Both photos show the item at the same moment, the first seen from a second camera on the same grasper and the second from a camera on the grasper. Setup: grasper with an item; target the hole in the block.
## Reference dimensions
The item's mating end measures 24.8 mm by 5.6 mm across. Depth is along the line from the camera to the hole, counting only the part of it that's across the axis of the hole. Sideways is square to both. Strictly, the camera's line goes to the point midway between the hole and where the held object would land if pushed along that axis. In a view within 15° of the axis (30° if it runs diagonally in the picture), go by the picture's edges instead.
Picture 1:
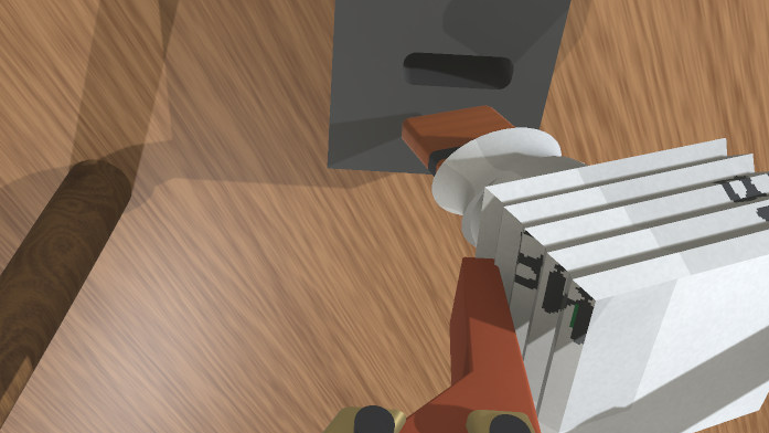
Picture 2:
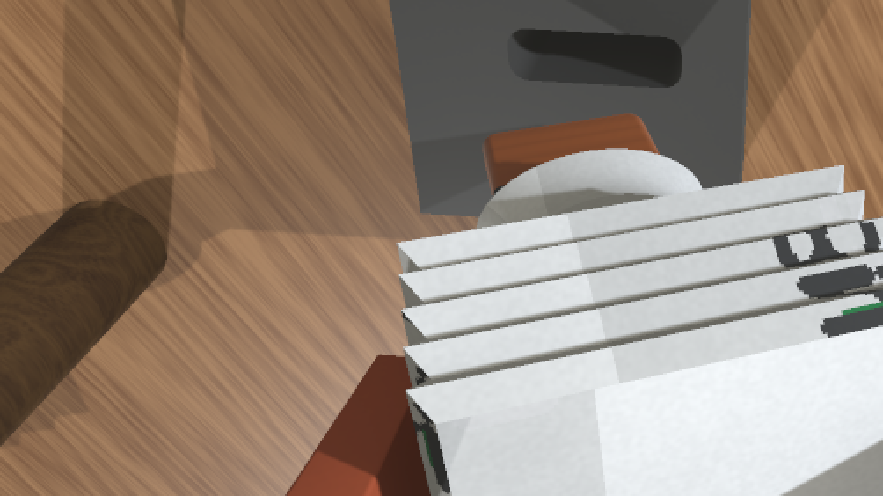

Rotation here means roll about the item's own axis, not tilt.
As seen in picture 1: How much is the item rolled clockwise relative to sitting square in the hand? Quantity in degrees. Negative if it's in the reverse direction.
-3.2

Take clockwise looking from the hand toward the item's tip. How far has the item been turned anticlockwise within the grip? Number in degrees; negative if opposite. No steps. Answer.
+3.2

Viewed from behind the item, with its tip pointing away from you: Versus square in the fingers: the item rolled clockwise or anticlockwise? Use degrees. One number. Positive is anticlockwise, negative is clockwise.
+3.2

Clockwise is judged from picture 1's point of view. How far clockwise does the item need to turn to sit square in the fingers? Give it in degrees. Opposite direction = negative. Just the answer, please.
+3.2
